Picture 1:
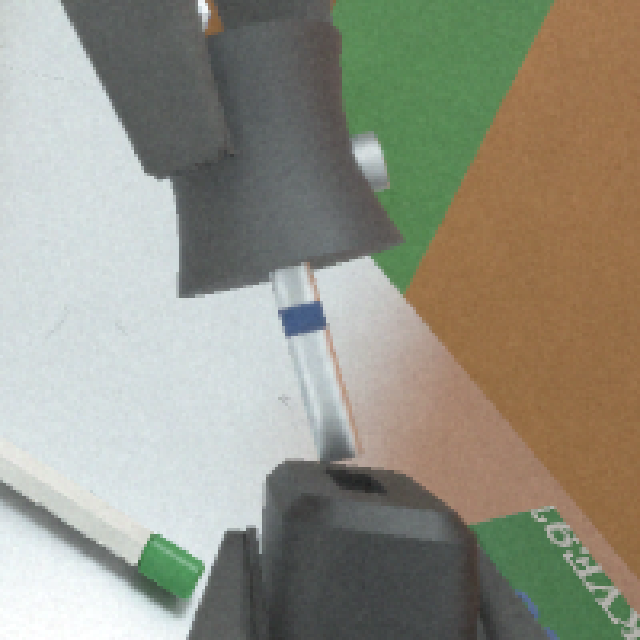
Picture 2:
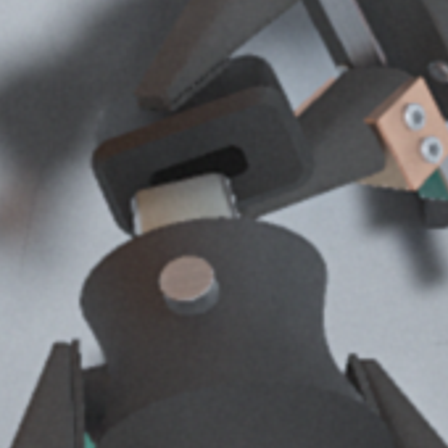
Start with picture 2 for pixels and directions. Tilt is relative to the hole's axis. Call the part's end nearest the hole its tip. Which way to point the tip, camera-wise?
Away from the camera.
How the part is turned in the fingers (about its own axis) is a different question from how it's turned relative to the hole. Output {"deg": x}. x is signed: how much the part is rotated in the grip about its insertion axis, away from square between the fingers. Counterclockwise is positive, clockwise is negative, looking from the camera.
{"deg": 21}
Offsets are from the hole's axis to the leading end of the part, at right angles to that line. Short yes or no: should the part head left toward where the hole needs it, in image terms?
No
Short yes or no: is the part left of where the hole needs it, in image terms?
Yes
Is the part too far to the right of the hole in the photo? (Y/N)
N
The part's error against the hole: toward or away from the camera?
Away
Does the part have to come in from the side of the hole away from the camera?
Yes
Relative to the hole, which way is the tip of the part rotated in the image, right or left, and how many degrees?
Left, 4 degrees
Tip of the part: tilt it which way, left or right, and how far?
4° to the right
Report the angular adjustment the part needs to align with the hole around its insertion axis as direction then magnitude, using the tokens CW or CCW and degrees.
CCW 6
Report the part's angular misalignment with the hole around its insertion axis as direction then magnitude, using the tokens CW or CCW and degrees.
CW 6
